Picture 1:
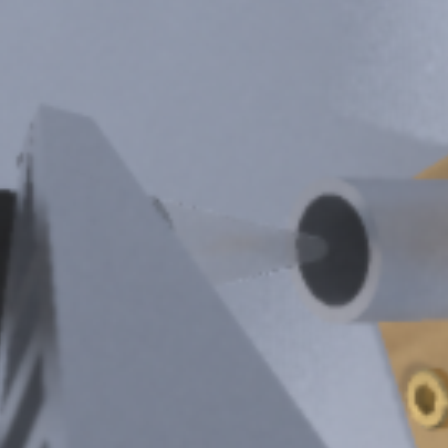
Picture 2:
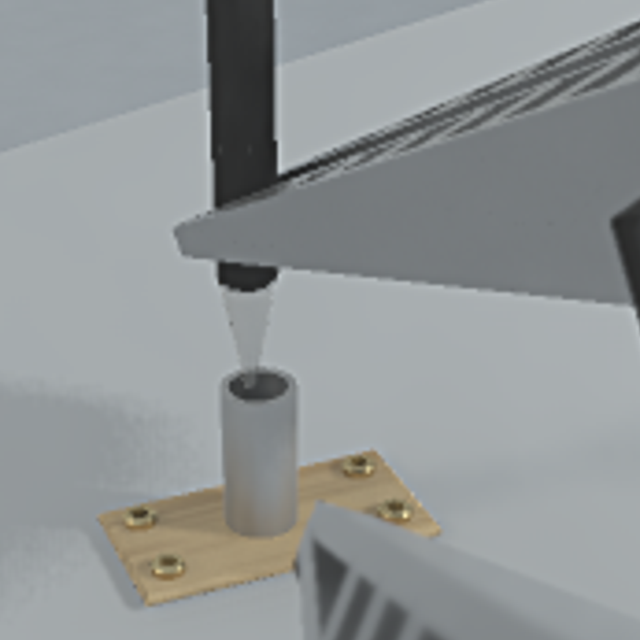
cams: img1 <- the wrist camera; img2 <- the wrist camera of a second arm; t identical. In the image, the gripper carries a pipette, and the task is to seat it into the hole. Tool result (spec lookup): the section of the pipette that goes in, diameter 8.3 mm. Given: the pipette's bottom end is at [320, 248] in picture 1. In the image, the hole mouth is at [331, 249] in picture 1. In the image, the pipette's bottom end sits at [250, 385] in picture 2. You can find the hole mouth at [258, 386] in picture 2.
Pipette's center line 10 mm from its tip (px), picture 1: [222, 249]
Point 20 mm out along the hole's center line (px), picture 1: [128, 252]
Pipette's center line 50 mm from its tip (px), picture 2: [241, 60]
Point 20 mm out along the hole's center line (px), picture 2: [255, 265]
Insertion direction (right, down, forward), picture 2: [0.08, 0.81, 0.59]
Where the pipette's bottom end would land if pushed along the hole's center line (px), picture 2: [250, 386]
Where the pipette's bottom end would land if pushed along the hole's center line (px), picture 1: [322, 248]

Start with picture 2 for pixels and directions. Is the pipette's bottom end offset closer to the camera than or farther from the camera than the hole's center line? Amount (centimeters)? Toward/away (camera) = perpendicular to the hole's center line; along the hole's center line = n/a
0.0 cm

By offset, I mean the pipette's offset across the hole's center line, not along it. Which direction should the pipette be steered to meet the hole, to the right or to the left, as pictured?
It should be steered to the right.

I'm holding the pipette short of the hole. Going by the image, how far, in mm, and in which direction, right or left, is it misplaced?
1 mm, left

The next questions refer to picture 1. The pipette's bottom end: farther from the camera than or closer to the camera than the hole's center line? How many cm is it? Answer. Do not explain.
Farther, 0.1 cm

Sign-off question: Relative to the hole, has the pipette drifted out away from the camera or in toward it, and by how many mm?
Out away from the camera, 1 mm
